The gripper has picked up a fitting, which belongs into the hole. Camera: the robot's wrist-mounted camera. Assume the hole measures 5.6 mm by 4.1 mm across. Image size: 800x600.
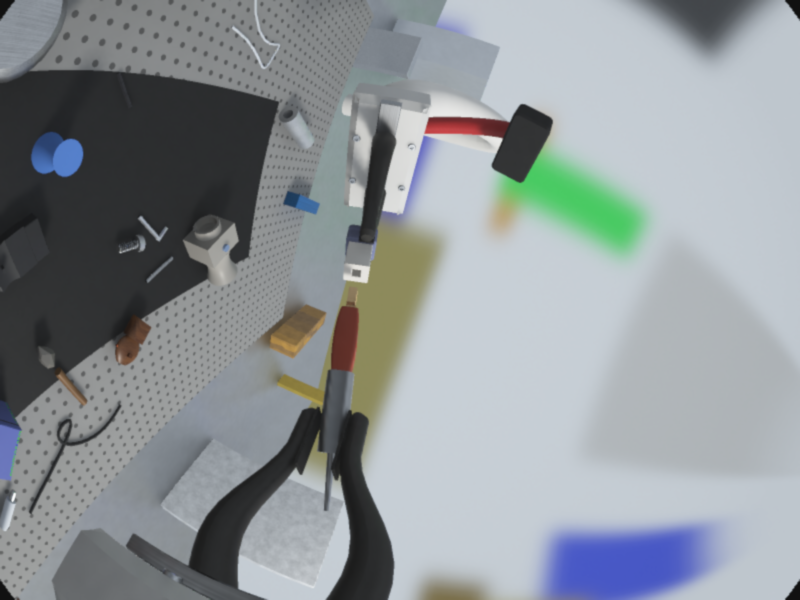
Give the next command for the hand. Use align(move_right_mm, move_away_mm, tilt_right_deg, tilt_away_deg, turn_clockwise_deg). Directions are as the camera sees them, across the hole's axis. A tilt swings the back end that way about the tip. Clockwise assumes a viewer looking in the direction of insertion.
align(0.0, -2.7, 0, 0, 2)
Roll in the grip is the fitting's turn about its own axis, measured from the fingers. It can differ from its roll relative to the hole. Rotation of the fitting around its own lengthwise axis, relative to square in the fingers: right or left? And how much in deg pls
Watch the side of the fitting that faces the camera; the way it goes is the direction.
Can't tell exactly from this view: probably between 9 degrees left and 26 degrees right. I'd look again from closer, or from another side.
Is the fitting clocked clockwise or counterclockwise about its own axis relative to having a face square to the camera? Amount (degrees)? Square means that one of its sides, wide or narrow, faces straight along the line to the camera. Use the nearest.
Can't tell exactly from this view: somewhere between 17 degrees clockwise and 18 degrees counterclockwise. I'd look again from closer, or from another side.
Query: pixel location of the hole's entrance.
[356, 273]
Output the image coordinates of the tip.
[353, 290]
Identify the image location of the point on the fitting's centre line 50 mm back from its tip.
[337, 401]
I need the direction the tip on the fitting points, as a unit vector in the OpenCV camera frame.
[0.06, -0.86, 0.51]
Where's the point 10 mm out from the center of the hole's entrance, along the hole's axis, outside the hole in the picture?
[353, 292]
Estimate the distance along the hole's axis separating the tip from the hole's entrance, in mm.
7.3 mm
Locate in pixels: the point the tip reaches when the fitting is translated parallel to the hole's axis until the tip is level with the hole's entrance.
[355, 276]
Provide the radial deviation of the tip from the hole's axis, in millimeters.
2.7 mm
